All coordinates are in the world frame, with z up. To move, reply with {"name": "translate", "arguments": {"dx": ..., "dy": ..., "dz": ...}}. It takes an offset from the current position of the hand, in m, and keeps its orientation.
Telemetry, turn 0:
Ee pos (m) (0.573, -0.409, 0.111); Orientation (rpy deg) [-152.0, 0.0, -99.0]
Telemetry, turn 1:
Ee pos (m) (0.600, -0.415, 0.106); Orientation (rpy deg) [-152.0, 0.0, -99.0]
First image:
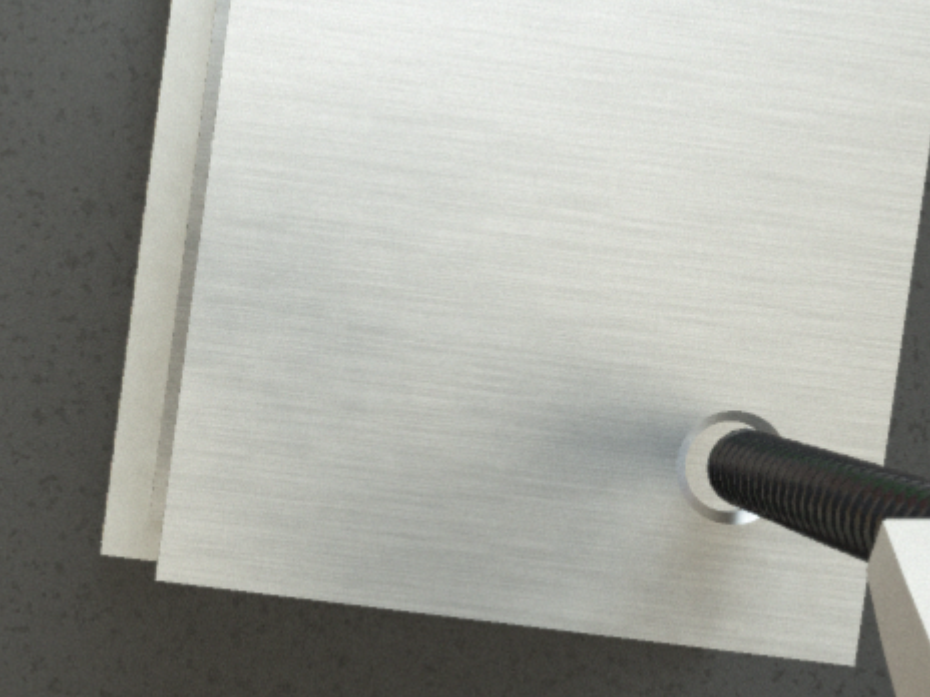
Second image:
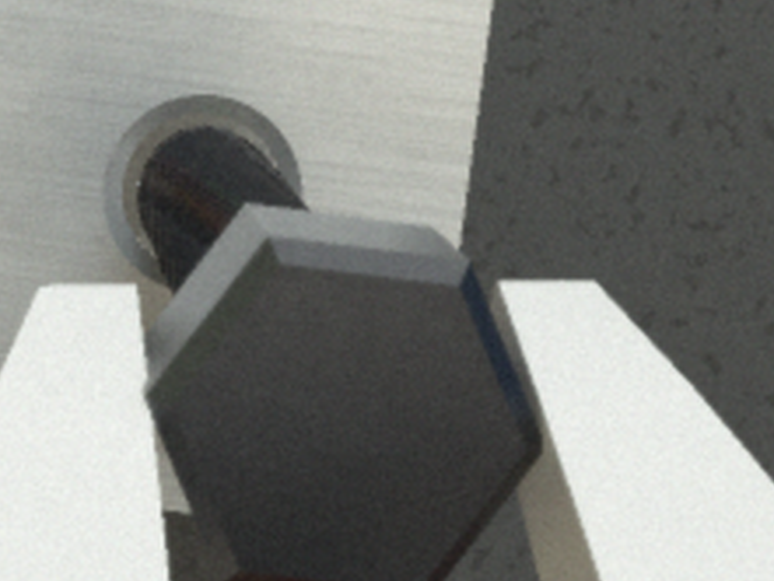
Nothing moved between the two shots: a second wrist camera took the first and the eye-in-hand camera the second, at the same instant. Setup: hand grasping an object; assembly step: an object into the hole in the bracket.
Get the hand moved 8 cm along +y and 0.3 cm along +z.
{"name": "translate", "arguments": {"dx": 0.000, "dy": 0.080, "dz": 0.003}}
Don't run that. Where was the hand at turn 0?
(0.573, -0.409, 0.111)
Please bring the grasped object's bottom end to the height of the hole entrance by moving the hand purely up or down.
{"name": "translate", "arguments": {"dx": 0.000, "dy": 0.000, "dz": -0.003}}
